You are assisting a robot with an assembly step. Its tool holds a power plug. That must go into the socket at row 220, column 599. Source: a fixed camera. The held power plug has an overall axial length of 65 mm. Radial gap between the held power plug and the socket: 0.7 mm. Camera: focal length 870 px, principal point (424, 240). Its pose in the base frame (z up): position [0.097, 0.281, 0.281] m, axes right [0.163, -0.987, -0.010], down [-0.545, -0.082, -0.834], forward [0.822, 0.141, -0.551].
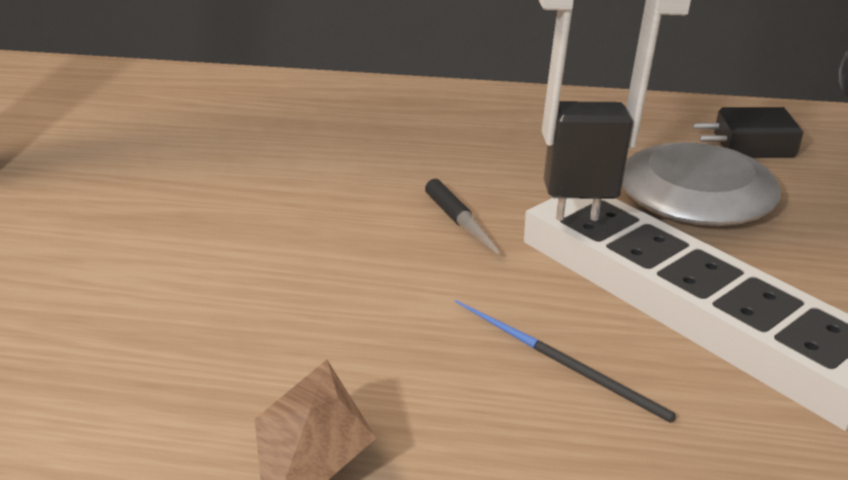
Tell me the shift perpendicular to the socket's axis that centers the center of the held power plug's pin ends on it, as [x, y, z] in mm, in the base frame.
[12.2, -13.1, 0.0]
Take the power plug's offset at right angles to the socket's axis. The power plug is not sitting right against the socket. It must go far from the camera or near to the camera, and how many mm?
Far from the camera, by 13 mm.
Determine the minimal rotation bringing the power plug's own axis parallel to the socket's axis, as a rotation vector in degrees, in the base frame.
[-2, -1, 0]
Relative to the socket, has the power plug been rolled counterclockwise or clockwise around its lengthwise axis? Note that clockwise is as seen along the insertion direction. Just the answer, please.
Clockwise
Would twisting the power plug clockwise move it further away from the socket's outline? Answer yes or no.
Yes
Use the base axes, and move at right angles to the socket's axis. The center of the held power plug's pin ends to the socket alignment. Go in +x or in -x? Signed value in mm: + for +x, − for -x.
12
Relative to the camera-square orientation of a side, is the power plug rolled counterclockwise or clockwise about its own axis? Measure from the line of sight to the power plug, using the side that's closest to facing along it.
Counterclockwise
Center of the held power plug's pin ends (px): (576, 219)
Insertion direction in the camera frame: [0.01, 0.83, 0.55]
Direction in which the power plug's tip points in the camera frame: [-0.03, 0.84, 0.54]
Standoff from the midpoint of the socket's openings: 7 mm
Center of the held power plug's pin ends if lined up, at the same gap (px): (601, 209)
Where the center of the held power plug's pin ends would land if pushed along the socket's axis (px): (575, 229)
